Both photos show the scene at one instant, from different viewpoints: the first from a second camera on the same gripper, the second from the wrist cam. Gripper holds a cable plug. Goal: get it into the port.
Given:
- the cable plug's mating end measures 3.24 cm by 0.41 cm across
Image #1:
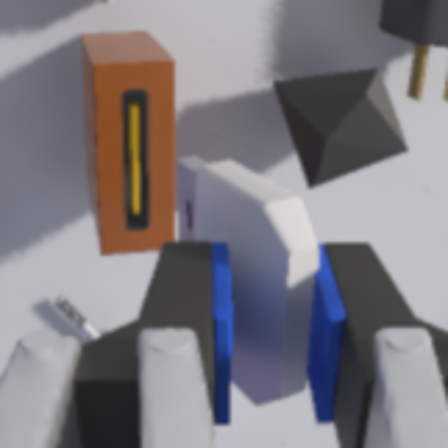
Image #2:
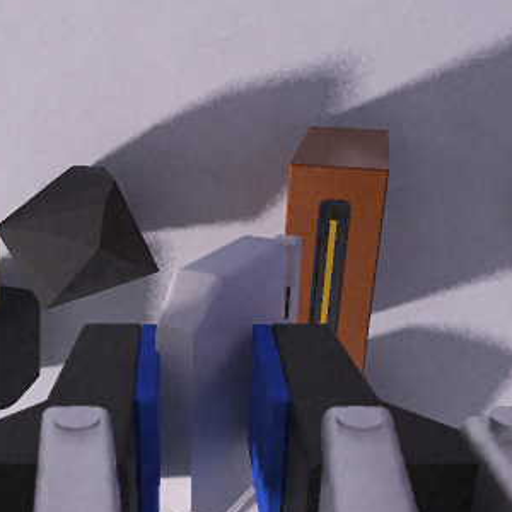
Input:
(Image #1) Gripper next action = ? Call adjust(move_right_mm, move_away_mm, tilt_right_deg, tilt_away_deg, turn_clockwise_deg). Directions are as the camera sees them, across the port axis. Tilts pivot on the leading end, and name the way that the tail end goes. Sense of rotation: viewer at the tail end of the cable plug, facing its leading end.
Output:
adjust(-3.3, -4.9, -16, -6, 1)
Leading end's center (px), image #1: x=187, y=239
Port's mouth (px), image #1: x=136, y=162
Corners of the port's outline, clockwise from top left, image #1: x=124, y=92, x=145, y=91, x=147, y=227, x=127, y=228
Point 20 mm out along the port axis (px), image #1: x=148, y=192
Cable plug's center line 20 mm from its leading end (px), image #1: x=244, y=283
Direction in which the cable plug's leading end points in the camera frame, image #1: [-0.50, -0.45, 0.74]
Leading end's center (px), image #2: x=284, y=334
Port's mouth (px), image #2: x=326, y=285
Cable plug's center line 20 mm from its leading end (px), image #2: x=228, y=379
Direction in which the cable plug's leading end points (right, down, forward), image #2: [0.50, -0.37, 0.78]
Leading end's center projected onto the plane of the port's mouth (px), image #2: x=304, y=267
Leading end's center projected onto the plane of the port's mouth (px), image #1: x=157, y=174
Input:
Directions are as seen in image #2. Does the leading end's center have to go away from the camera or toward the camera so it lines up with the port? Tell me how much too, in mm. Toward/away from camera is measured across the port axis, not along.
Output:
3 mm away
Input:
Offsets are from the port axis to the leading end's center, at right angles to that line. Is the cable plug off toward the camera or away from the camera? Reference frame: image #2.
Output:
toward the camera
